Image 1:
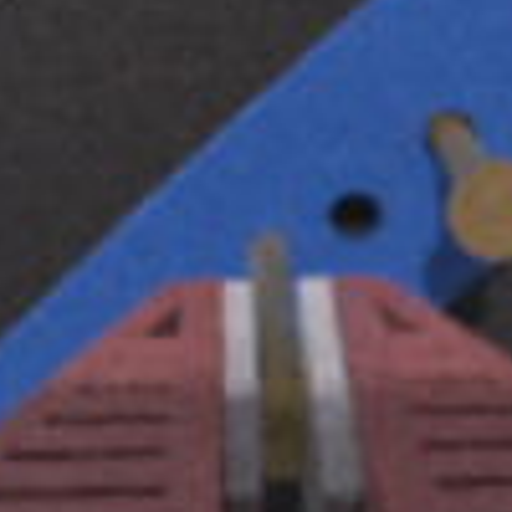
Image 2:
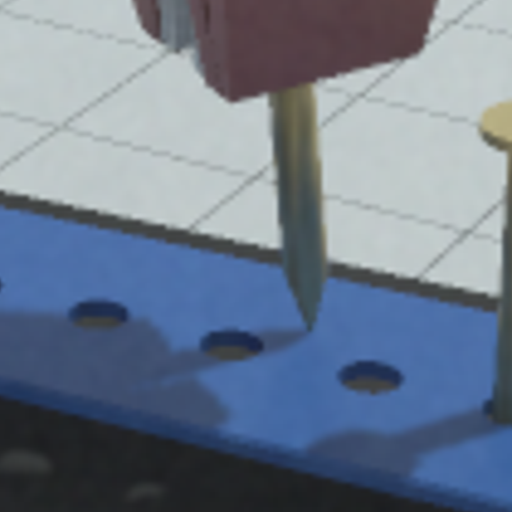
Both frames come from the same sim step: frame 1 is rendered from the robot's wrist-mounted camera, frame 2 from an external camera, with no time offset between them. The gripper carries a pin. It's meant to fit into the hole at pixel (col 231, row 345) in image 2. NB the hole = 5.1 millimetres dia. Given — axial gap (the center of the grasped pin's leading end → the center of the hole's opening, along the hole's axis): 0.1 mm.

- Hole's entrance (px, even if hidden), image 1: (265, 296)
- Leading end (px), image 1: (266, 228)
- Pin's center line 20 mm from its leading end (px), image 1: (274, 326)
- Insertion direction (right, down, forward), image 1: [-0.05, -0.46, 0.88]
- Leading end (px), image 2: (310, 329)
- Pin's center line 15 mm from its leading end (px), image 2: (297, 164)
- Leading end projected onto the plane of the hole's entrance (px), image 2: (310, 330)
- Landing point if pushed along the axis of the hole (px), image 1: (266, 228)
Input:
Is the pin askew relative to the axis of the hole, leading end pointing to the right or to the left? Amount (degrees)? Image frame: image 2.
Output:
5° right
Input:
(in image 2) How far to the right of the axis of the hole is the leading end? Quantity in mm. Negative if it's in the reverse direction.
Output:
6.2
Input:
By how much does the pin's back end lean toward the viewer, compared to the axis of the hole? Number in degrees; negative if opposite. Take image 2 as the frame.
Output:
2
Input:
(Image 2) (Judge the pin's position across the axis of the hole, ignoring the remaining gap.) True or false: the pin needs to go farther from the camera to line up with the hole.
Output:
False
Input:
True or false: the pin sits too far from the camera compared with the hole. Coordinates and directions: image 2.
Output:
True
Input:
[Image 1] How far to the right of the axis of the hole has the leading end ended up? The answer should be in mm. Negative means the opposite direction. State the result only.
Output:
0.9
